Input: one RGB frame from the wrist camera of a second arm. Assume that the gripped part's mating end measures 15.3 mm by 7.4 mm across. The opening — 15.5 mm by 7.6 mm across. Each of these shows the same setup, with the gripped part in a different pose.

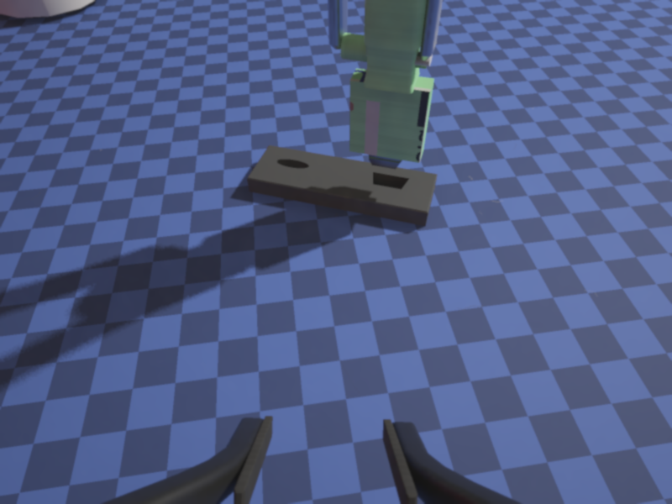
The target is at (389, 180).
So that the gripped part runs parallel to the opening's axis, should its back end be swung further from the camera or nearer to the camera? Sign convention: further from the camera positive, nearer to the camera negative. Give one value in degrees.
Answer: 0.0
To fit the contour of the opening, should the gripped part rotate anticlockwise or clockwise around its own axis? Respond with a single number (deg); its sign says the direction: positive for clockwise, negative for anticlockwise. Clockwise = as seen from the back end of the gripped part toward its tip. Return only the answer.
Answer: 0.0
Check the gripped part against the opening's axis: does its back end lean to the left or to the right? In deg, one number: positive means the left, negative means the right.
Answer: 0.0
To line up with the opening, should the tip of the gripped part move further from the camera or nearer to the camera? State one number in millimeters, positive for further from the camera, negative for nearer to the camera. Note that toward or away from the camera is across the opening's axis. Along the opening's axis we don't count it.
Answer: 1.9
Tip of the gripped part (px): (385, 162)
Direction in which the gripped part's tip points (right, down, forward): [0.02, 0.66, 0.75]

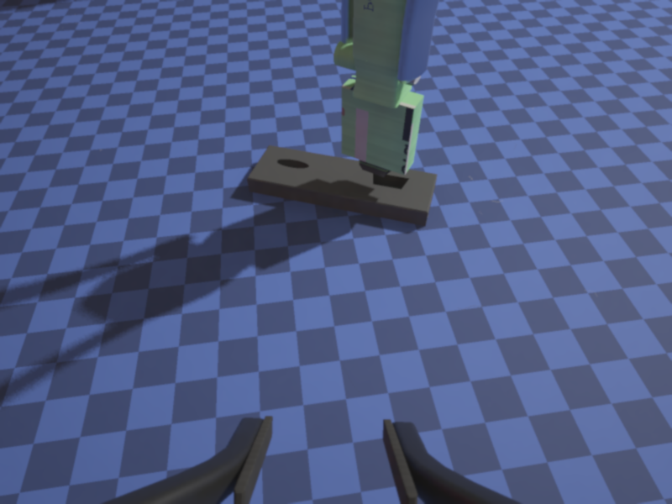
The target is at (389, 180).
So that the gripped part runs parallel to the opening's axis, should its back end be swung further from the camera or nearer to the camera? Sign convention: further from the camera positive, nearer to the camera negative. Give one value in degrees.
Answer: 2.3
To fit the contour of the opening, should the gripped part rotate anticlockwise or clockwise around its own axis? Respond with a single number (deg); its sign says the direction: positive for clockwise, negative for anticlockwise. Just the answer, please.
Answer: -11.9
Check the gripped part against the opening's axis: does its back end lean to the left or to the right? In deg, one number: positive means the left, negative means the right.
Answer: -0.8
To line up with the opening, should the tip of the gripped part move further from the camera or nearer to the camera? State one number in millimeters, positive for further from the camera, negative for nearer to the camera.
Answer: 1.4
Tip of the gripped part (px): (376, 169)
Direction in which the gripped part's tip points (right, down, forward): [0.01, 0.63, 0.78]

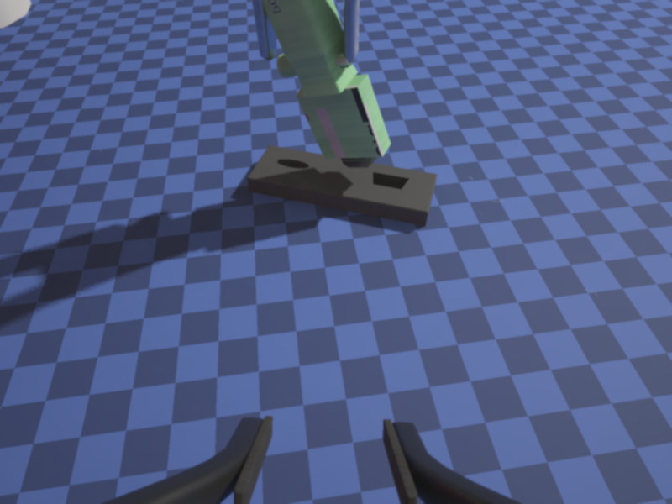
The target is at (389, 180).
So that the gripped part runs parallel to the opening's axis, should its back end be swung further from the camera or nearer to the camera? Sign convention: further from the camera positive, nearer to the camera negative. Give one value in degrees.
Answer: -4.1
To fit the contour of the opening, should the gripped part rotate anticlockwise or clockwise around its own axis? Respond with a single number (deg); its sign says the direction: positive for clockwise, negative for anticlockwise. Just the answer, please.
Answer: -10.3
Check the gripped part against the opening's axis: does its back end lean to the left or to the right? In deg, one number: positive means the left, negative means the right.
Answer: 20.0
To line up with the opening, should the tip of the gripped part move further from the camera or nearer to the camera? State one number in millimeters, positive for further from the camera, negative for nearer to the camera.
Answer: -2.4
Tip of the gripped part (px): (361, 163)
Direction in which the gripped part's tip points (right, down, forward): [0.35, 0.69, 0.64]

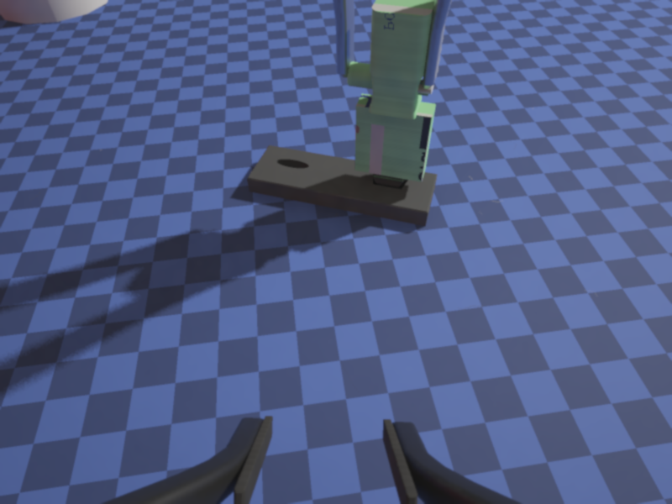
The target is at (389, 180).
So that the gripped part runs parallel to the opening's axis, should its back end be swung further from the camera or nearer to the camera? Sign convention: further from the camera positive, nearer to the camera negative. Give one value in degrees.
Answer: 0.0
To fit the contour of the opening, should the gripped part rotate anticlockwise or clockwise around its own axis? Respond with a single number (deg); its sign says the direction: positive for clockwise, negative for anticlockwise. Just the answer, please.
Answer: 0.0
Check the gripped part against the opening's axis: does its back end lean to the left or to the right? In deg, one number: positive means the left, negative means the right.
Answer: 0.0
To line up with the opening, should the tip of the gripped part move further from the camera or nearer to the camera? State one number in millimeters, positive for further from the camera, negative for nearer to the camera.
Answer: 0.0
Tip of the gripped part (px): (389, 180)
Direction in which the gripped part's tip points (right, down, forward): [0.02, 0.66, 0.75]

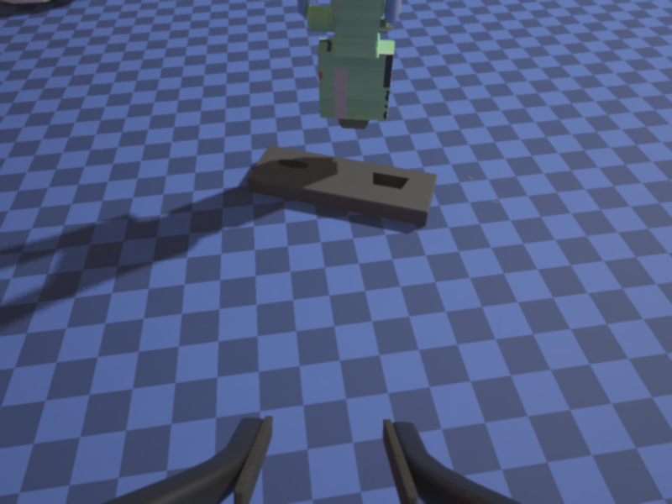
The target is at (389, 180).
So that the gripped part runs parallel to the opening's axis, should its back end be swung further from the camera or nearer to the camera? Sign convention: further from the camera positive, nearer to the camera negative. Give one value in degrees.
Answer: 5.5
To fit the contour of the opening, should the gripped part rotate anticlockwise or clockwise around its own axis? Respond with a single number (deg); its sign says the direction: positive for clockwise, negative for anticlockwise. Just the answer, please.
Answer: 12.4
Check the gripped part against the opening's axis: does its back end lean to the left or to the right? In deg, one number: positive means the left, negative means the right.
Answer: -1.4
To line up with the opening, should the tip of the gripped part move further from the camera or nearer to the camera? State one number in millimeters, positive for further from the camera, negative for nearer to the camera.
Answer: -19.4
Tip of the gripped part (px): (353, 124)
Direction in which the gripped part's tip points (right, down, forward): [0.00, 0.58, 0.81]
